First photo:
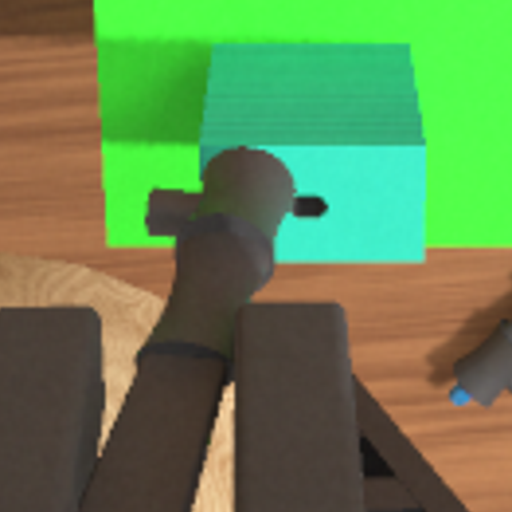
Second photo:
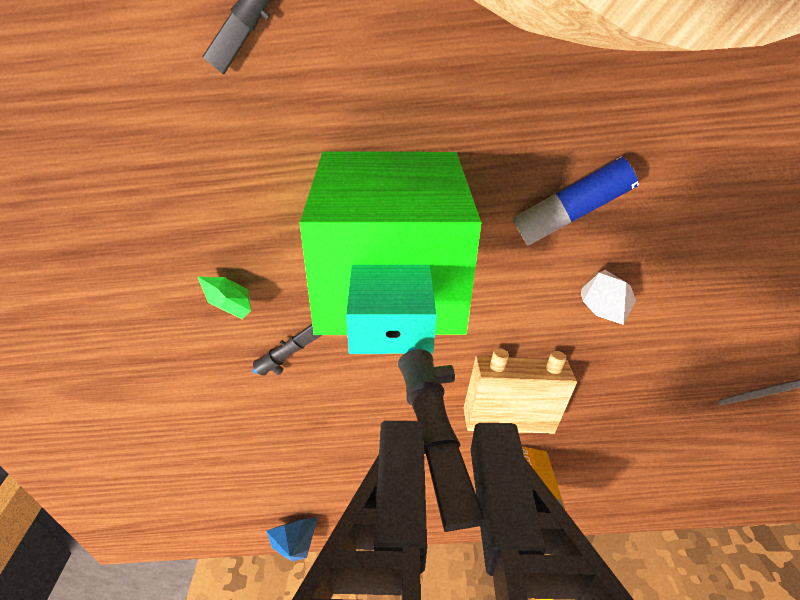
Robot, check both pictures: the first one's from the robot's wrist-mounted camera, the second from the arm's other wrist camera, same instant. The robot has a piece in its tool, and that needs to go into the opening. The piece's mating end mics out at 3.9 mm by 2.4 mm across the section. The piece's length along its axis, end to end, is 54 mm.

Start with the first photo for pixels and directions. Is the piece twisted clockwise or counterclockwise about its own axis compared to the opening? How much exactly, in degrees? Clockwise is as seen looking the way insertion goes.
0.0°
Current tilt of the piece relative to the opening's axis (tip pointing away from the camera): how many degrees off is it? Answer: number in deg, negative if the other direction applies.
-1.1
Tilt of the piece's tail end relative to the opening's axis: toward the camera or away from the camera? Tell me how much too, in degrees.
away, 1.1°
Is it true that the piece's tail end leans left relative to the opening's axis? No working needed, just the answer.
yes
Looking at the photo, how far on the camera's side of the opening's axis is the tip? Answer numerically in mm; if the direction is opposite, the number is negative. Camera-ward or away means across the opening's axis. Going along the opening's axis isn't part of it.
5.8
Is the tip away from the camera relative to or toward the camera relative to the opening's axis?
toward
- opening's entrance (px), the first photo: [308, 206]
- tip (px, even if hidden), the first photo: [257, 161]
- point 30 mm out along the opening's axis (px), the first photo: [309, 383]
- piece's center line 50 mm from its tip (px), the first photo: [140, 494]
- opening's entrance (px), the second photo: [393, 334]
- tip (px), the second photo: [412, 350]
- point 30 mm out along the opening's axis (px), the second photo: [394, 416]
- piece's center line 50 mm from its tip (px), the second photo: [459, 507]
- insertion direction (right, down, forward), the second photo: [-0.02, -0.60, 0.80]
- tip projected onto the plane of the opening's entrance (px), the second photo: [412, 349]
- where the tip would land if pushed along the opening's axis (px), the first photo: [257, 160]
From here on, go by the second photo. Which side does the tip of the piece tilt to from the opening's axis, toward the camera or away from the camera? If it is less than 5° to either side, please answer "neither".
neither
